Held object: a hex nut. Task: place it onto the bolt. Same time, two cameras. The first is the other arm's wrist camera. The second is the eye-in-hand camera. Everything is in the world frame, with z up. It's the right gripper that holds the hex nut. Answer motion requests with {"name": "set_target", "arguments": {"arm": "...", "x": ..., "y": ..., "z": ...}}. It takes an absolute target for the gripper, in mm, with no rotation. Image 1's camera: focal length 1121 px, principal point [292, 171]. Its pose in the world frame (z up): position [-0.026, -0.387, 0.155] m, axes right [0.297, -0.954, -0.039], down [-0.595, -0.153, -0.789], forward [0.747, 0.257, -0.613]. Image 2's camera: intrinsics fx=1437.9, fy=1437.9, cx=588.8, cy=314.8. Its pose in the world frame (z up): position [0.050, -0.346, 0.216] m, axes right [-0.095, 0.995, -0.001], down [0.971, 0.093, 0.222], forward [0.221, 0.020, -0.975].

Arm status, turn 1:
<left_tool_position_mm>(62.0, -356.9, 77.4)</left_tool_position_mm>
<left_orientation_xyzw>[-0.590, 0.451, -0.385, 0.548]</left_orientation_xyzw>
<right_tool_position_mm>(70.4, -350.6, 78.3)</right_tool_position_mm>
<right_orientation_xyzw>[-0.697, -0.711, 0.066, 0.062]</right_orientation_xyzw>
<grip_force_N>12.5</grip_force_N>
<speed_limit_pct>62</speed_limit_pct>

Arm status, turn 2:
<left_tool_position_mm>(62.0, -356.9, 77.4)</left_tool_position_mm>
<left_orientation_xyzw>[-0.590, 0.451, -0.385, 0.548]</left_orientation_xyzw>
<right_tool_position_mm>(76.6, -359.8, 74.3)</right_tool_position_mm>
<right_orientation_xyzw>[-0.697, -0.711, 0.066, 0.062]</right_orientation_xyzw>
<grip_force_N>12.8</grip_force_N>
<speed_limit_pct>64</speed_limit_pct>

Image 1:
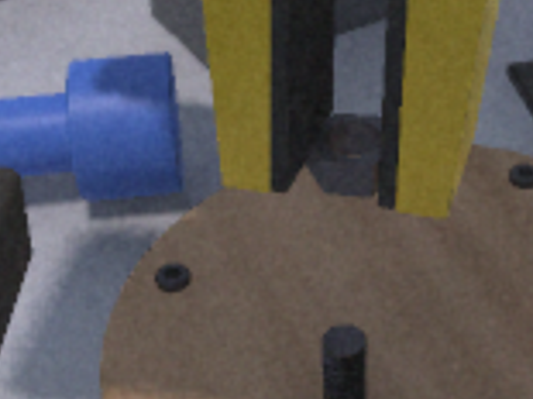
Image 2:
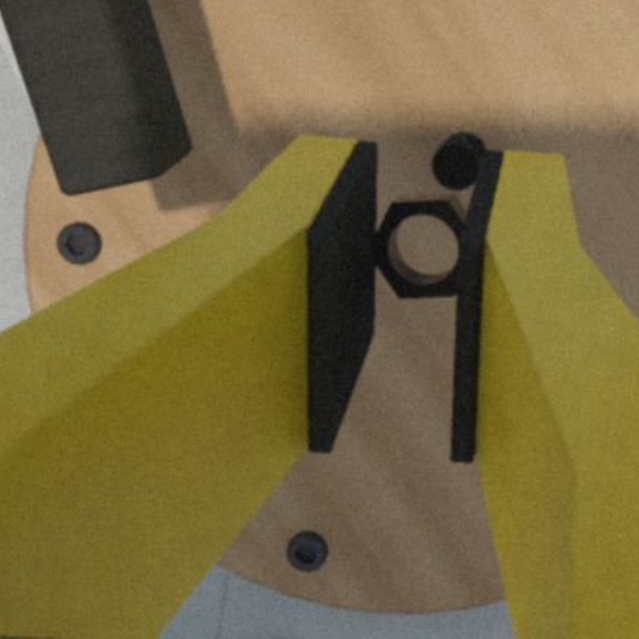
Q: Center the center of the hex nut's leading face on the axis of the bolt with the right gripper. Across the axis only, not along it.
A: {"name": "set_target", "arguments": {"arm": "right", "x": 71.9, "y": -359.8, "z": 74.3}}
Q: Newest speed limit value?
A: 64%
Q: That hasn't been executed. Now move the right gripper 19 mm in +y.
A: {"name": "set_target", "arguments": {"arm": "right", "x": 76.6, "y": -340.8, "z": 74.3}}
